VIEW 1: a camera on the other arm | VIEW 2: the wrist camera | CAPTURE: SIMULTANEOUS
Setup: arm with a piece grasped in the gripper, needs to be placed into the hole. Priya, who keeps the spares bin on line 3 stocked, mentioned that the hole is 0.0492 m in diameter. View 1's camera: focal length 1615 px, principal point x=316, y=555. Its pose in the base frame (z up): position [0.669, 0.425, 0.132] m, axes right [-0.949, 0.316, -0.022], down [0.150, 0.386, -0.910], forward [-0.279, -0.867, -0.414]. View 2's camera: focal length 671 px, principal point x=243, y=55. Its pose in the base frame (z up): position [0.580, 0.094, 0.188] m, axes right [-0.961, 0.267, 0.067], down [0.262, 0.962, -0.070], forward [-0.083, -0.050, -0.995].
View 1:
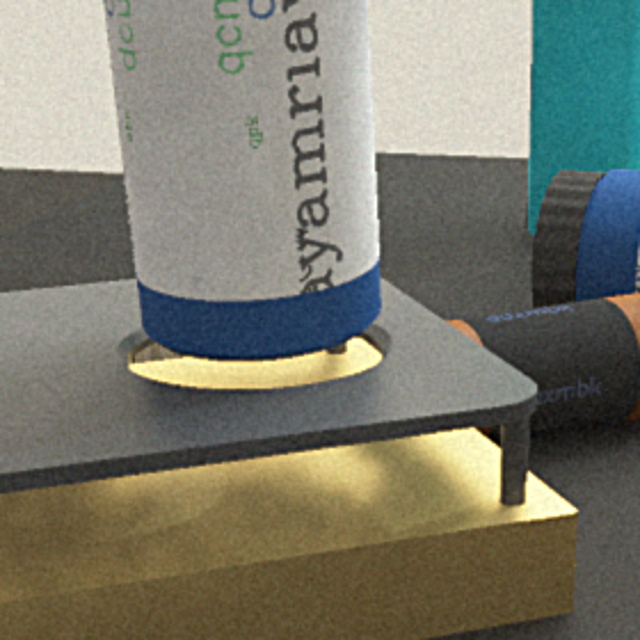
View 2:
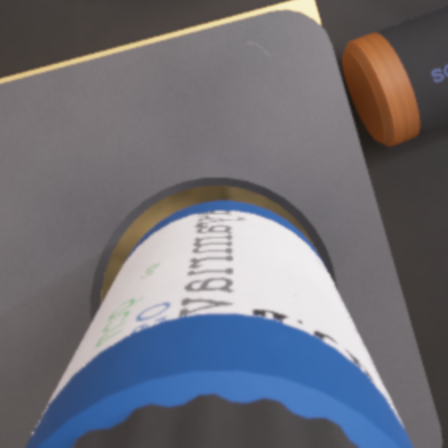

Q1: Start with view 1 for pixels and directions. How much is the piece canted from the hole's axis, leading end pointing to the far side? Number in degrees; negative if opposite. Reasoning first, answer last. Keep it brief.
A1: If it were straight, the piece would be seen about 74° from end-on
It's seen about 71° from end-on
Its tail end leans 74 - 71 = 3° to the near side, so its leading end points to the far side
So: 3

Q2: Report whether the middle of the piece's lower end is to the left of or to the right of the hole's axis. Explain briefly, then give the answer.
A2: Leading end at x=262, y=323, hole at x=254, y=344
Gap along the axis ≈ 4.2 mm
Pushed straight in, it lands at x=263, y=344
Its miss has a component of 8.5 px right
Scale that way ≈ 5.2 px/mm
Offset = 8.5 / 5.2 = 1.6 mm
So: Right
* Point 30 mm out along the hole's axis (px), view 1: x=248, y=188
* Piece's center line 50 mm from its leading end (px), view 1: x=240, y=54
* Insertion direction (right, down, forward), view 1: [0.02, 0.91, 0.41]
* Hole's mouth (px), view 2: x=215, y=302
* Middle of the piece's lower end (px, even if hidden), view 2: x=223, y=308
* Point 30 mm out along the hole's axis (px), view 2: x=219, y=354
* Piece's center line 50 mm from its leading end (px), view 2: x=221, y=441
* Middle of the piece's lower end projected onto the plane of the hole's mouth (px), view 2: x=223, y=302

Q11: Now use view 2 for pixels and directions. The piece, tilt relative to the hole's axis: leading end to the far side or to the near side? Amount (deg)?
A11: Near side, 3 deg

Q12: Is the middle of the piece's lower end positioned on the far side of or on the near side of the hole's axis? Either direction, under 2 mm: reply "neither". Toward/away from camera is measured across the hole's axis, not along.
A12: neither
